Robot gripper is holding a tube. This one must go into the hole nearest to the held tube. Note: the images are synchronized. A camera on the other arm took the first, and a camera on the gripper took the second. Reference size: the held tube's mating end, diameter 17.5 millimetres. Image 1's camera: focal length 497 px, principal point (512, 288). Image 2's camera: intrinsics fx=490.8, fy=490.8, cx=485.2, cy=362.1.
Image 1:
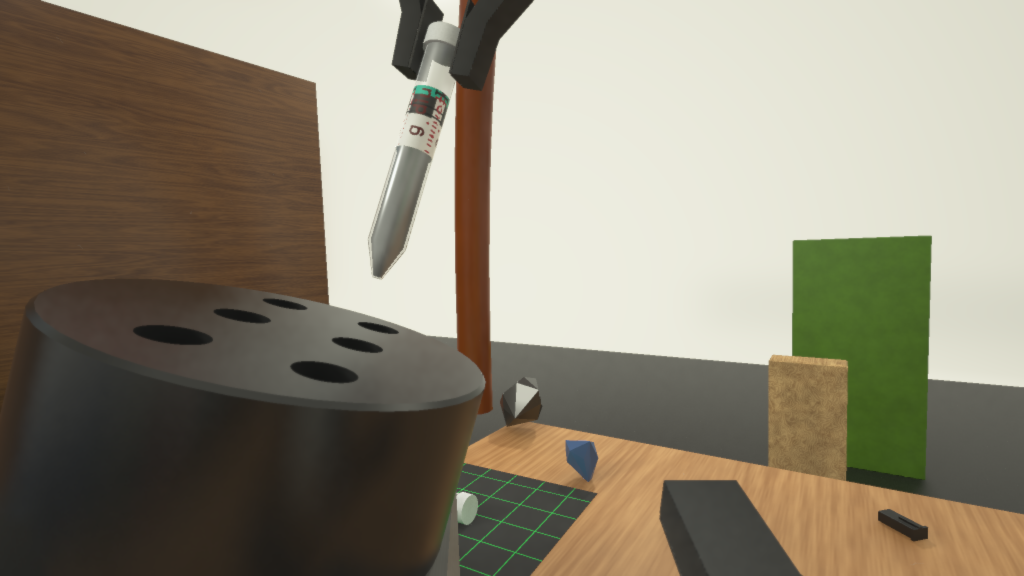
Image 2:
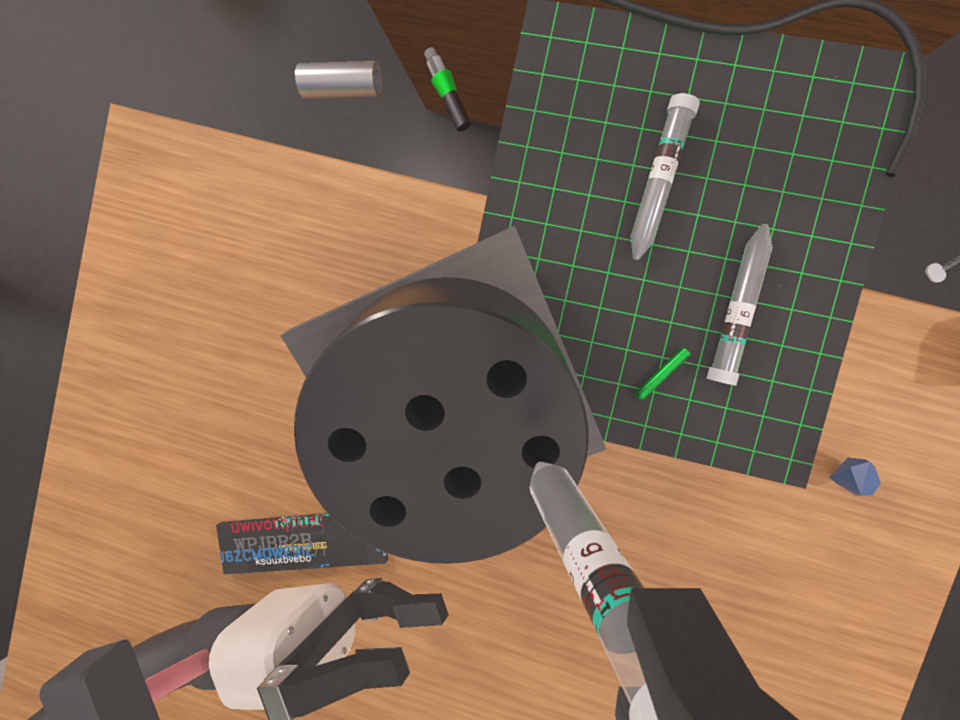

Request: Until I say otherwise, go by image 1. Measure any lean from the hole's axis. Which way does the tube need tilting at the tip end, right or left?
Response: Right
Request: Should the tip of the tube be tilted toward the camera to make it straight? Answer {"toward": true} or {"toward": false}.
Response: {"toward": false}
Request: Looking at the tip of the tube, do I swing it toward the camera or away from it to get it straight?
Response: Away
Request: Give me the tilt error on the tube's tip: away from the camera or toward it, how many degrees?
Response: Toward the camera, 10°
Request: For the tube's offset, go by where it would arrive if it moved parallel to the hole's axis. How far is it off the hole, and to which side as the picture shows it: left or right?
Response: 6.2 mm to the left
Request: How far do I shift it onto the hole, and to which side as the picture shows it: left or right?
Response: 6.2 mm to the right
